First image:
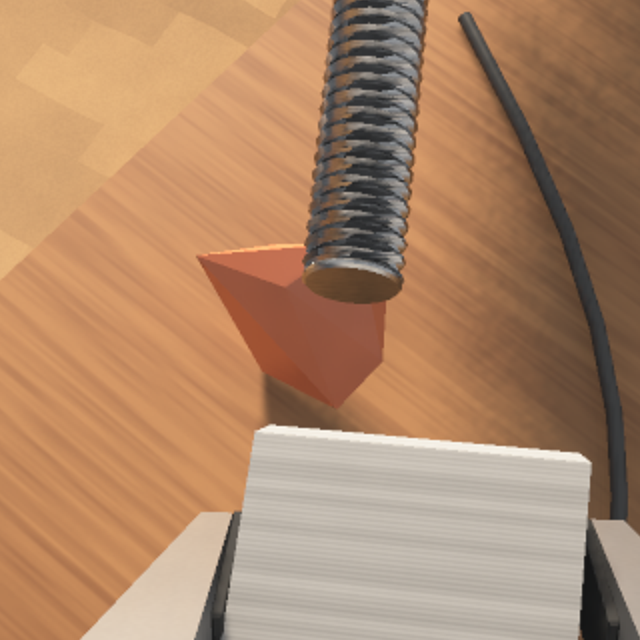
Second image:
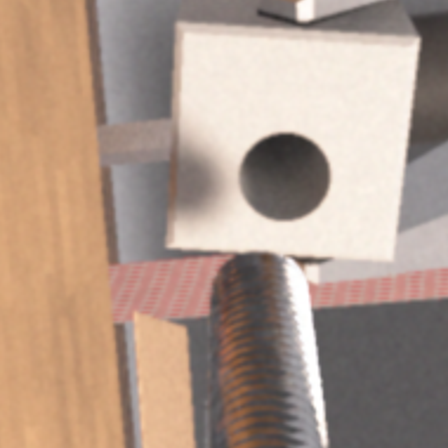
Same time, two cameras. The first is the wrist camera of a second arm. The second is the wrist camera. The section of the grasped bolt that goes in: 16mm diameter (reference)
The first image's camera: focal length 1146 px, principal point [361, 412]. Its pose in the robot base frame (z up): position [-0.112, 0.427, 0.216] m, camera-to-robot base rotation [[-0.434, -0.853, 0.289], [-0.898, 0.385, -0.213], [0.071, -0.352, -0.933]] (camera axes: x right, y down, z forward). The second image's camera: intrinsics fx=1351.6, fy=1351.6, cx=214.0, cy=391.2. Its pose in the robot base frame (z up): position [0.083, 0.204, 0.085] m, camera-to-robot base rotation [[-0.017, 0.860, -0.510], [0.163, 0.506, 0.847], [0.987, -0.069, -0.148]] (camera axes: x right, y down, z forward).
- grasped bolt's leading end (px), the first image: [351, 286]
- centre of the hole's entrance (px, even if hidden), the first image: [393, 474]
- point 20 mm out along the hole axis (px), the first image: [410, 341]
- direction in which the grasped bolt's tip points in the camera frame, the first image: [-0.09, 0.96, -0.27]
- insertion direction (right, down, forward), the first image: [-0.13, 0.95, -0.29]
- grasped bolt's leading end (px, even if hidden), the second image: [258, 292]
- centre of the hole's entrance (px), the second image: [284, 177]
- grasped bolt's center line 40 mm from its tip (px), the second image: [264, 410]
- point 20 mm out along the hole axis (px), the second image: [287, 213]
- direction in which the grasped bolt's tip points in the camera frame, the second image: [0.01, -0.47, 0.88]
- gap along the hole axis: 30 mm
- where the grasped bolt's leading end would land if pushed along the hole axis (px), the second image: [257, 231]
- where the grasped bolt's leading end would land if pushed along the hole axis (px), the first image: [324, 475]
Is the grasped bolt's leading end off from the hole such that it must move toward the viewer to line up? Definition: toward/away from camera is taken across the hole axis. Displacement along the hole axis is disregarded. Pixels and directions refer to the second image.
yes
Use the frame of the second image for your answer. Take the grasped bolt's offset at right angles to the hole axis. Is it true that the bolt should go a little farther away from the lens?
No
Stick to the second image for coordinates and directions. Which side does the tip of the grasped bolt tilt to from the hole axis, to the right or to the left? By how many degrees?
left, 1.0°
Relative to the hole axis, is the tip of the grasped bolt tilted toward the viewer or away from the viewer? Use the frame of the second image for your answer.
toward
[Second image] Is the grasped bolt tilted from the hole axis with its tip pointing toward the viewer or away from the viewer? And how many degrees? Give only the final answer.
toward, 2.1°
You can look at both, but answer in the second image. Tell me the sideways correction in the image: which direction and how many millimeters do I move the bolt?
Right, 5 mm
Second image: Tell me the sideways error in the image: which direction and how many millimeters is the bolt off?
Left, 5 mm
